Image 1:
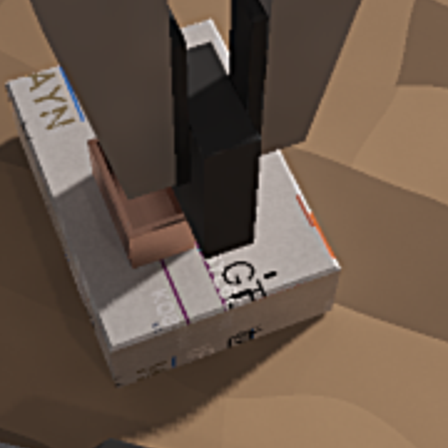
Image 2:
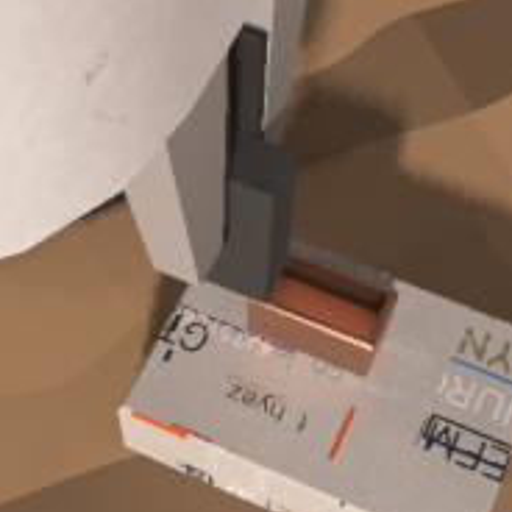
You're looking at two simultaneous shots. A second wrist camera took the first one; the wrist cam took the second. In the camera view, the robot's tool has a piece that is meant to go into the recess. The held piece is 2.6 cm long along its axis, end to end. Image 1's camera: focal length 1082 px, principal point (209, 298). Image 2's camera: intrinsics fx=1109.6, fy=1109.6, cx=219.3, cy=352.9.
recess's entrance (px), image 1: (139, 176)
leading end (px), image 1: (207, 206)
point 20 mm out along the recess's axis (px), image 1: (131, 99)
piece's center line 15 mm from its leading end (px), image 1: (207, 148)
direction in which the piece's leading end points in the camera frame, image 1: [0.00, 0.45, 0.89]
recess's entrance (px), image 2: (324, 294)
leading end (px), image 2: (222, 262)
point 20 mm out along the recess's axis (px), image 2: (336, 220)
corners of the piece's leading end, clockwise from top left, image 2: (181, 221), (287, 263), (265, 305), (158, 262)
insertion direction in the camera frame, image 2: [0.00, 0.45, 0.89]
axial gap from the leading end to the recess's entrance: 8.4 mm
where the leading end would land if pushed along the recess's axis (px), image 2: (222, 292)
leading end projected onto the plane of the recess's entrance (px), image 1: (207, 235)
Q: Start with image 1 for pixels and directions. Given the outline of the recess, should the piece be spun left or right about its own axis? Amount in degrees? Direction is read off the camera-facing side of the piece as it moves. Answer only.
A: 0°
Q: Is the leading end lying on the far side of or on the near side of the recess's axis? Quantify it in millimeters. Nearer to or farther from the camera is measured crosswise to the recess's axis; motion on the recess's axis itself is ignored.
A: 11.5 mm to the near side
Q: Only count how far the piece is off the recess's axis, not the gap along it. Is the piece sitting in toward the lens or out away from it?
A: in
